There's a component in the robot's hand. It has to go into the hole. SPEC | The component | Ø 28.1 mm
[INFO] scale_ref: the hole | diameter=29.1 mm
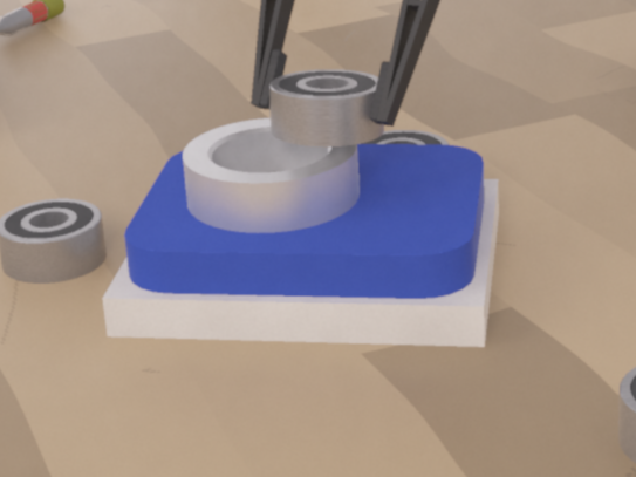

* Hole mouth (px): (269, 148)
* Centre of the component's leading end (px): (327, 130)
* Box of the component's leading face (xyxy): [270, 114, 384, 146]
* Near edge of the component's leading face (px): (329, 146)
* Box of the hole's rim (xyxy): [211, 127, 327, 171]
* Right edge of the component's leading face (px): (384, 129)
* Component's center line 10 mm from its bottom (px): (327, 91)
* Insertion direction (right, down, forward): [0.08, 0.92, 0.39]
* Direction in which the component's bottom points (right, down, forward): [0.03, 0.95, 0.32]
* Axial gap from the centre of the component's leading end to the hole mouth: 3.9 mm
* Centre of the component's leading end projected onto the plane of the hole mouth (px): (328, 144)
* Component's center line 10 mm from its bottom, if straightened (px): (325, 92)
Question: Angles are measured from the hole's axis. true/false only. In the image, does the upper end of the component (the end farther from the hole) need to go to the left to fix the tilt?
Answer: true
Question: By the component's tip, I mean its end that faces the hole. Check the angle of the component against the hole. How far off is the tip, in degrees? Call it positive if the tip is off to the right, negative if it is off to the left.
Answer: -3°
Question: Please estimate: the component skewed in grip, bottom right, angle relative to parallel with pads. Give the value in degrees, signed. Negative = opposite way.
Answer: 0
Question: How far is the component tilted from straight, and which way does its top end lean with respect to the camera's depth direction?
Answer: 5 degrees, top end away from the camera
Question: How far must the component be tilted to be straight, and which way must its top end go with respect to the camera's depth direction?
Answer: 5 degrees, top end toward the camera
